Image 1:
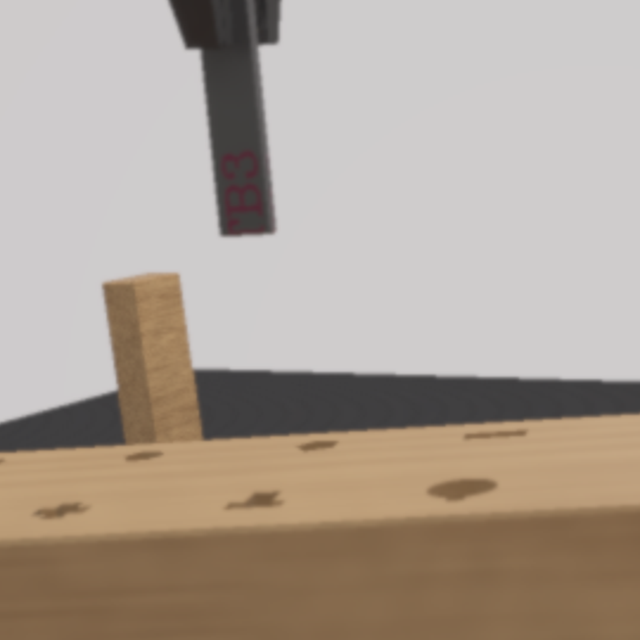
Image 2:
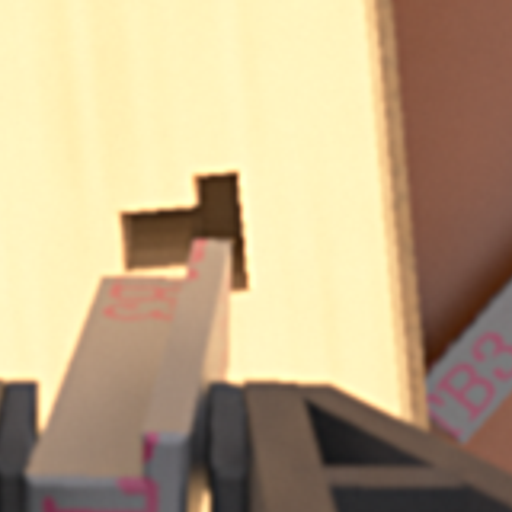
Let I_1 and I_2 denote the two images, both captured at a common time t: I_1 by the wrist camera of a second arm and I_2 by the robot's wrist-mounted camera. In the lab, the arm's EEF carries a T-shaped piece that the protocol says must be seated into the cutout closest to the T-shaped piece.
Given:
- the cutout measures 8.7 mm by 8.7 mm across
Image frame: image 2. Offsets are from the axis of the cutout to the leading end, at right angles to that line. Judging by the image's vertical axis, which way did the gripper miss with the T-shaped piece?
Up

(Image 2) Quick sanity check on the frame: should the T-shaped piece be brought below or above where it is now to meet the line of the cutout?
Below

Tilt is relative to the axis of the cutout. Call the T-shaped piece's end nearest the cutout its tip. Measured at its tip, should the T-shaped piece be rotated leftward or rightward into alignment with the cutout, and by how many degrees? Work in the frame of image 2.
Leftward, 3°

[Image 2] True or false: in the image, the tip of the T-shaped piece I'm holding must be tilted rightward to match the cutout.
False

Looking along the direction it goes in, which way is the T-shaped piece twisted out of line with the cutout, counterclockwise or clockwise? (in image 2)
It's twisted 6° clockwise out of line.

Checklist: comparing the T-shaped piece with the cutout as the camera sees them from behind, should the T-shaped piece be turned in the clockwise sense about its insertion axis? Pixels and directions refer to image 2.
No
